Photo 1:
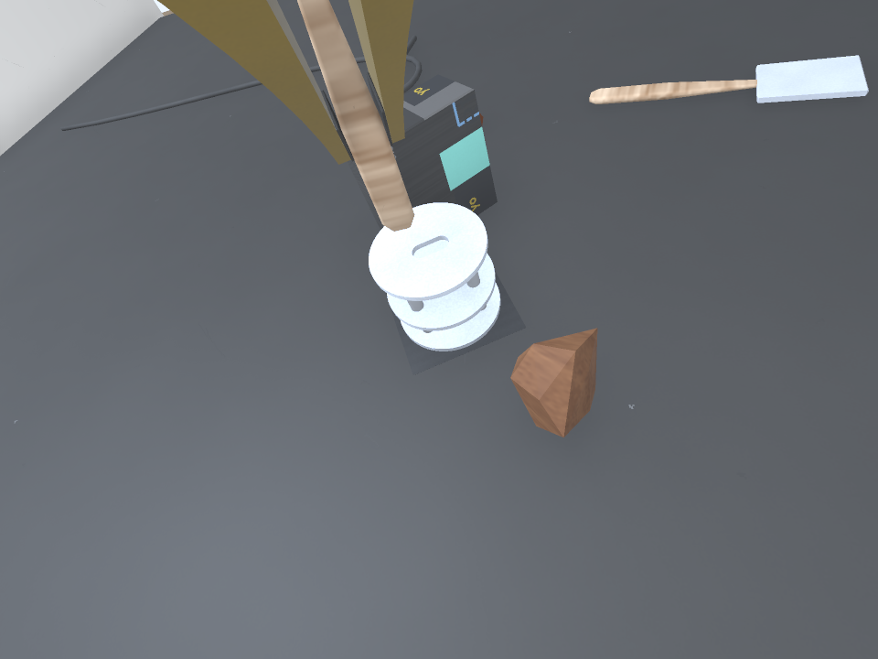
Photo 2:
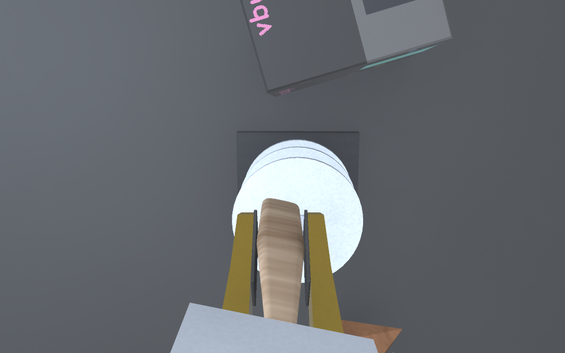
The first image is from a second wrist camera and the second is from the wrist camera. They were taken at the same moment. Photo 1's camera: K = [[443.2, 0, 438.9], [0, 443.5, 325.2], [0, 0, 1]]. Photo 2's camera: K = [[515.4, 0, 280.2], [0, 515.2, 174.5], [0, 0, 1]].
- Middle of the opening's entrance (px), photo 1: [430, 246]
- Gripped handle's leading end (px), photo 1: [401, 227]
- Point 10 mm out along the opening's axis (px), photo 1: [422, 226]
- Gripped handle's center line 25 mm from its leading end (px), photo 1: [377, 166]
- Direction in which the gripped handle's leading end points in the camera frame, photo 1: [0.21, 0.55, 0.81]
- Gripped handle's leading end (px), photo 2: [280, 204]
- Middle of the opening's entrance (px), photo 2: [301, 224]
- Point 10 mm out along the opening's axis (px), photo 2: [301, 235]
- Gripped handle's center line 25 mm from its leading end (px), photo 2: [280, 228]
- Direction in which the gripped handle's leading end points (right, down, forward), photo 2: [0.00, -0.20, 0.98]
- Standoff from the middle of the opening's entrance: 5.6 mm
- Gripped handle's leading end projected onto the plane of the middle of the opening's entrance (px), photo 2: [281, 199]
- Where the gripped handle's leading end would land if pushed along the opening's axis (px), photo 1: [406, 238]
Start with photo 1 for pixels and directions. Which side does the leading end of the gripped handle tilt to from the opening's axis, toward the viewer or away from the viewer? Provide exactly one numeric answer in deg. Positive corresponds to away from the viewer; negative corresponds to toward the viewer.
-1
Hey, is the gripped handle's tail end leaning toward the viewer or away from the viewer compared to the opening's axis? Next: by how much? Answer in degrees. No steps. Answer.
Away, 1°
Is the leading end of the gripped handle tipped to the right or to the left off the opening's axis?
Left
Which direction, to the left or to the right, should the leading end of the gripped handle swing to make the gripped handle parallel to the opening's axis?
Right
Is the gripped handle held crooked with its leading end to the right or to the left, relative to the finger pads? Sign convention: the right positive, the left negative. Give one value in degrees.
0
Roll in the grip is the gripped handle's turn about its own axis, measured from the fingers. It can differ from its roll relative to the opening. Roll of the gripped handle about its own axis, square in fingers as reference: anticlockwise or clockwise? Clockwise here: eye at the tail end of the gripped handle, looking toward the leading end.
Clockwise
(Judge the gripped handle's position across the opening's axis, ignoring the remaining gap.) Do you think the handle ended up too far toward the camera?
No
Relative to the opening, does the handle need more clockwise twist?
No.
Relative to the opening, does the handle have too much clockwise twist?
Yes.
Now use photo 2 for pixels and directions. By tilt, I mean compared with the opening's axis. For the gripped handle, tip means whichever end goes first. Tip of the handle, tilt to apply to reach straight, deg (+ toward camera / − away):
2°
